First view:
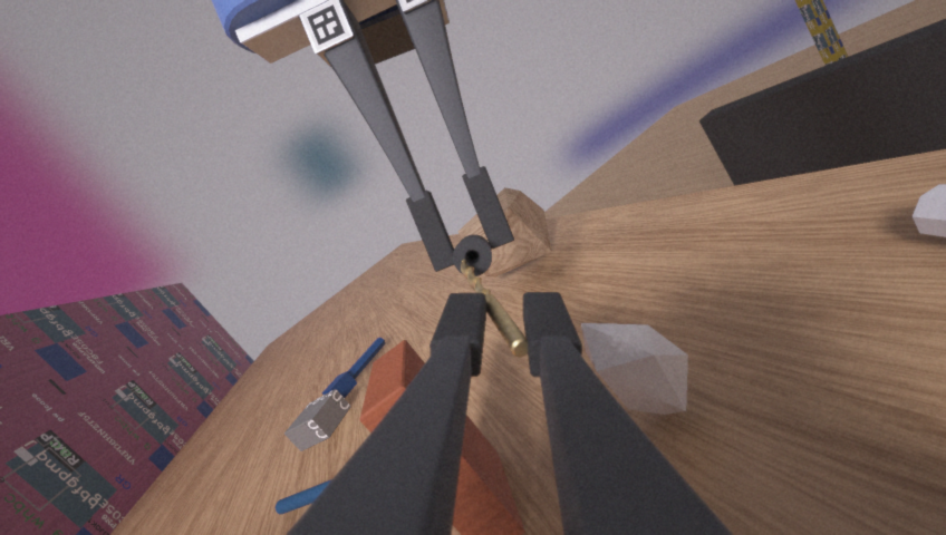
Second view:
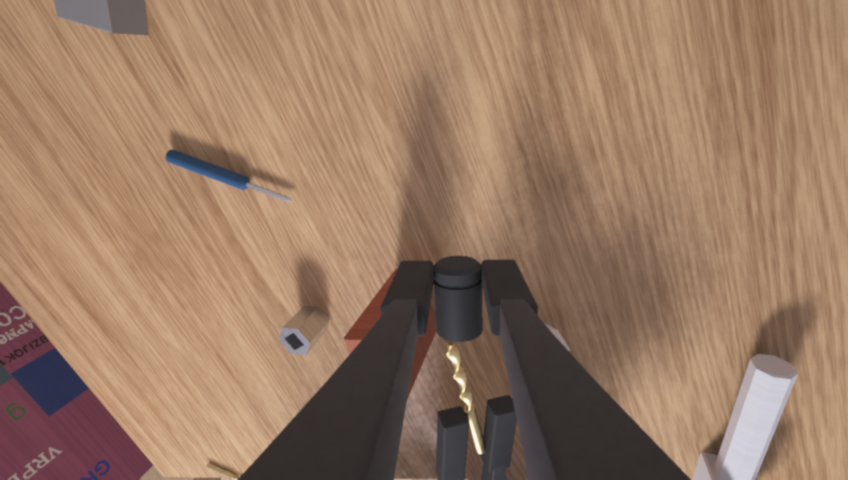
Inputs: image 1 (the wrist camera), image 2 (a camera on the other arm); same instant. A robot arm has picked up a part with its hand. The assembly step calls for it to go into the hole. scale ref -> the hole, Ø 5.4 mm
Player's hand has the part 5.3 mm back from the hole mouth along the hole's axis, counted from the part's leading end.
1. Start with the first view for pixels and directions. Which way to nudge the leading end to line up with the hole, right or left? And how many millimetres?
right, 3.0 mm
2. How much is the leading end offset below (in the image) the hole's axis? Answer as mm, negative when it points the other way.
2.4
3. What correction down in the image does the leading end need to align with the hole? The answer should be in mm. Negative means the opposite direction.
-2.4
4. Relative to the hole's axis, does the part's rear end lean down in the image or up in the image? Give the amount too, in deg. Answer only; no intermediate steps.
down, 10 degrees
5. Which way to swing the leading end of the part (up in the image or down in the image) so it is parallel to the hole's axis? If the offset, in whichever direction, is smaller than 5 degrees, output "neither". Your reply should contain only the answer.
down
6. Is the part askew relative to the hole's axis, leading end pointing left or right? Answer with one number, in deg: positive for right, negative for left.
-14
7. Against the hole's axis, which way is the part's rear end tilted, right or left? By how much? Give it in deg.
right, 14 degrees
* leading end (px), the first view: [464, 265]
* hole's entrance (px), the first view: [472, 257]
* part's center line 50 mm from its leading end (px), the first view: [500, 317]
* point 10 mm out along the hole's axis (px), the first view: [471, 260]
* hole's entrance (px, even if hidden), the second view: [459, 329]
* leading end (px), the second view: [449, 341]
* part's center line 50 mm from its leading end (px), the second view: [474, 425]
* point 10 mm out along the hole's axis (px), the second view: [460, 354]
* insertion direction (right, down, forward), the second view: [-0.06, -0.95, -0.30]
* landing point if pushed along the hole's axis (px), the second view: [448, 327]
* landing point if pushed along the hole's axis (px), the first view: [464, 263]
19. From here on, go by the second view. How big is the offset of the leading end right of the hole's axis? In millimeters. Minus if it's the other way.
-3.7
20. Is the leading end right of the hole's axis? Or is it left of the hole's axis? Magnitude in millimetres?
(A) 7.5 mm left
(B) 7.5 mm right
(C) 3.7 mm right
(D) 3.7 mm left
D
